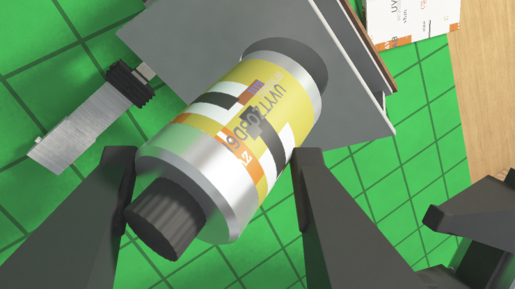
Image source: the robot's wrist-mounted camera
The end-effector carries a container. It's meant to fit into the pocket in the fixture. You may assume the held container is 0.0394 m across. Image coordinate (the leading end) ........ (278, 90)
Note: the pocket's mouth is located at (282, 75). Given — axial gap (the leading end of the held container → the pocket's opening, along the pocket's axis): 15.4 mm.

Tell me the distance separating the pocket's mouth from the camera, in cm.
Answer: 15.3 cm
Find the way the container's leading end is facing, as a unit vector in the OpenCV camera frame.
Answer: [0.52, -0.53, 0.67]
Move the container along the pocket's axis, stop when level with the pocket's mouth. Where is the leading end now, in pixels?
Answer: (285, 67)
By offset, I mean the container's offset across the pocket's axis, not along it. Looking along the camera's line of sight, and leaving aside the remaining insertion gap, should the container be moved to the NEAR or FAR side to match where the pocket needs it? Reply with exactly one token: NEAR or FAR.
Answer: FAR
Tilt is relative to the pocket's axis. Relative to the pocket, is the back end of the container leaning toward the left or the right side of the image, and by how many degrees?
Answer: Toward the left side, 18 degrees
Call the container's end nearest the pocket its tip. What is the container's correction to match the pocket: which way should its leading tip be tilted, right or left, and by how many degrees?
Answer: Left, 18 degrees
